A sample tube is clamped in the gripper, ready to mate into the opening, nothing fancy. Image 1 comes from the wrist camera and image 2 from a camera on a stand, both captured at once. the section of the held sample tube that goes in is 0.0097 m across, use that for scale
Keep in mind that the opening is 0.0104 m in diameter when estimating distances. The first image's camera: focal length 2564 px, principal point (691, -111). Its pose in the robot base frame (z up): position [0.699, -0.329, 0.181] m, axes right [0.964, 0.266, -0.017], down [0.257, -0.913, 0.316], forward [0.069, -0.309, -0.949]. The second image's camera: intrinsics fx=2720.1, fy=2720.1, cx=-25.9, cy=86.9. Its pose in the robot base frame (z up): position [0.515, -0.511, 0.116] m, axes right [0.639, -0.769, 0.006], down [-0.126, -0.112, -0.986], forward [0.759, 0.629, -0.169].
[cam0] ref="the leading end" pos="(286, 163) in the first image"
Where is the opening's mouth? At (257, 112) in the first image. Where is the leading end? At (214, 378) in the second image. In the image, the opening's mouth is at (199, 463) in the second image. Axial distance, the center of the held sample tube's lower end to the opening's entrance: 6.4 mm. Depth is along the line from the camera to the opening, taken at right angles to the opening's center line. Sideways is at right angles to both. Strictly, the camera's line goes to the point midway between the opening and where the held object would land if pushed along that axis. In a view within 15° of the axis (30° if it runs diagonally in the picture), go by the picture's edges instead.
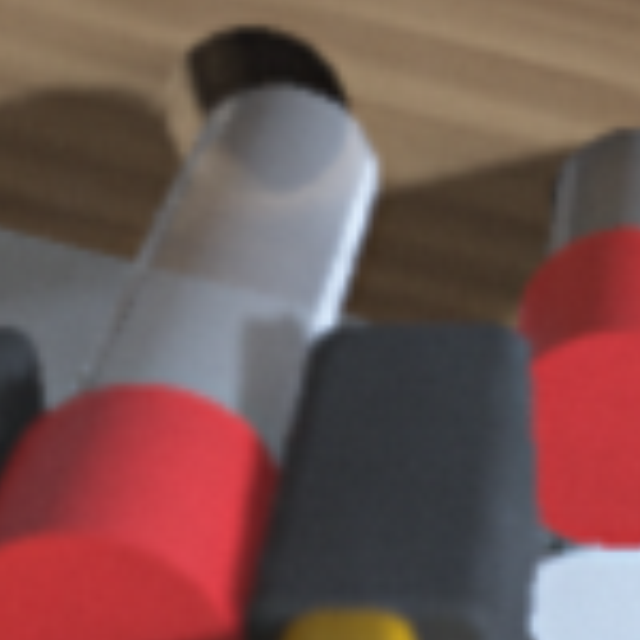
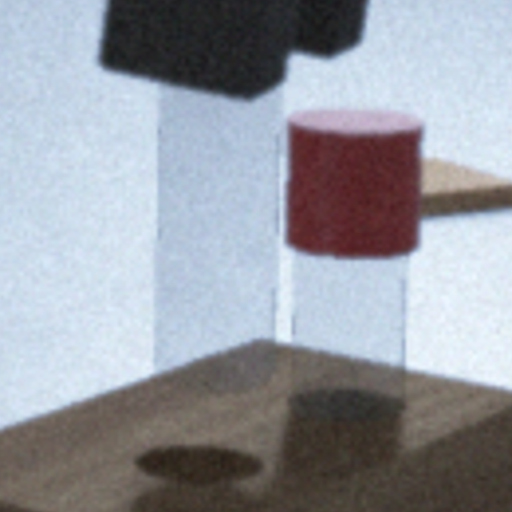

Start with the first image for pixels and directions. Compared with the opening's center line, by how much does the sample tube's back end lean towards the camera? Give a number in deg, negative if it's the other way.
0
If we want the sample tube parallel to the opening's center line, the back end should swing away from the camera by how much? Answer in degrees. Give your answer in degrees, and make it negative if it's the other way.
0
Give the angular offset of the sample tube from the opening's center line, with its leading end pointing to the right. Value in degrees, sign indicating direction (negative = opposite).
0
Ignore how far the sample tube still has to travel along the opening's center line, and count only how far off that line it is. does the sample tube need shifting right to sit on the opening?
no
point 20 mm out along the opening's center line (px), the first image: (183, 277)
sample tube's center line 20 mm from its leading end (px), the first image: (213, 345)
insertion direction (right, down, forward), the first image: [0.02, -0.32, 0.95]
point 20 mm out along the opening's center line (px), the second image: (204, 220)
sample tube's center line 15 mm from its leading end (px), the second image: (218, 197)
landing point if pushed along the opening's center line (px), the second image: (212, 454)
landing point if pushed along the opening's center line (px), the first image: (305, 115)
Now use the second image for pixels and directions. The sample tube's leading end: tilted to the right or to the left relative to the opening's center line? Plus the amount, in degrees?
0 degrees
